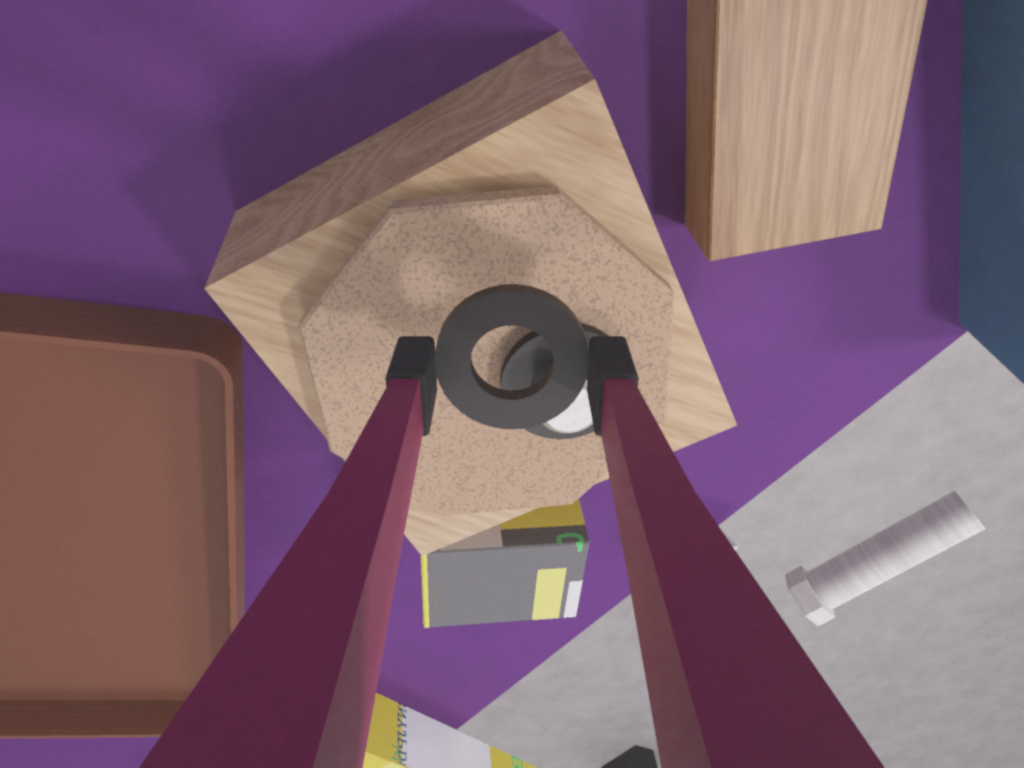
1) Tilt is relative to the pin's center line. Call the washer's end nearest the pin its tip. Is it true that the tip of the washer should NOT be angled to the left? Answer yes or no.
no

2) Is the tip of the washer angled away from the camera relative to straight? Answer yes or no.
yes

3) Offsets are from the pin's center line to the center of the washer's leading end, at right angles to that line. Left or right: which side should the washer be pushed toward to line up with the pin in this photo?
right

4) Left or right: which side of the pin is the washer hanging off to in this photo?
left

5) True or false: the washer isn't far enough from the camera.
True
